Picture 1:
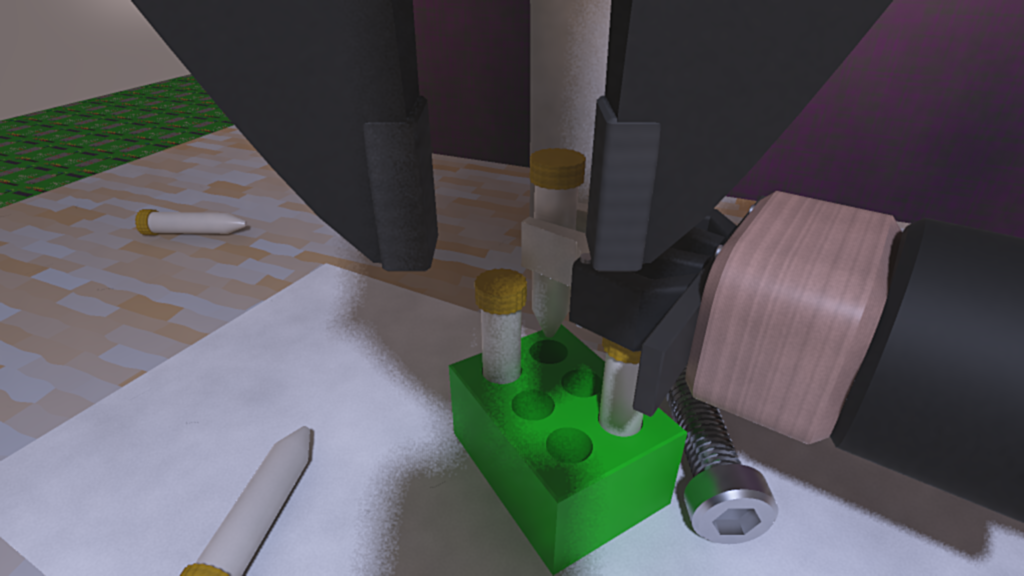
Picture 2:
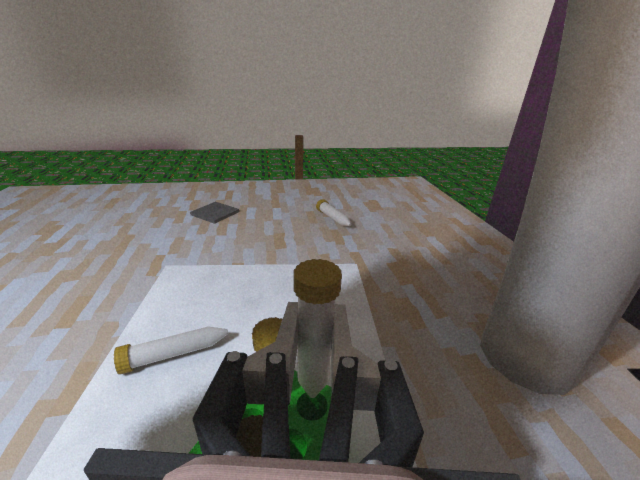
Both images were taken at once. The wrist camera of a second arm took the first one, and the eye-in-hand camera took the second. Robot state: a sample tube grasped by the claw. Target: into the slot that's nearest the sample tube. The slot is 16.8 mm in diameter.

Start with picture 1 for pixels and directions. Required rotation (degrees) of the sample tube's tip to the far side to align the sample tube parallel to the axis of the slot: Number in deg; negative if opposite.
0
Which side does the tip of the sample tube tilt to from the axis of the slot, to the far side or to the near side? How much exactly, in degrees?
0°
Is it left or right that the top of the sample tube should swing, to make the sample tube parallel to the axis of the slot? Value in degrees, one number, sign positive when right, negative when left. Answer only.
0
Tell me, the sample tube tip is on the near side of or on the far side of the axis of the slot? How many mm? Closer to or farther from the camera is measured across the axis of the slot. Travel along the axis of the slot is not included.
0 mm
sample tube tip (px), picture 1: (549, 334)
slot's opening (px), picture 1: (548, 351)
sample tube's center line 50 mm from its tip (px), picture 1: (554, 228)
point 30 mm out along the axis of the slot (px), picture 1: (551, 293)
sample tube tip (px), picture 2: (312, 394)
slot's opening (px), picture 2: (312, 405)
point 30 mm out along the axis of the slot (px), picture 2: (313, 367)
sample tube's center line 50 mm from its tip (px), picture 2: (315, 323)
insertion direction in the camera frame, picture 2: [-0.03, 0.87, 0.49]
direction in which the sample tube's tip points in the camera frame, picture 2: [-0.04, 0.87, 0.49]
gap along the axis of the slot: 9 mm
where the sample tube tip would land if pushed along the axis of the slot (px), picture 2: (312, 405)
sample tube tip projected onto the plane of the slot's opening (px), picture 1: (548, 351)
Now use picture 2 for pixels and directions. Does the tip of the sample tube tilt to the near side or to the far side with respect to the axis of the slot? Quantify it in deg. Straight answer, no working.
0°
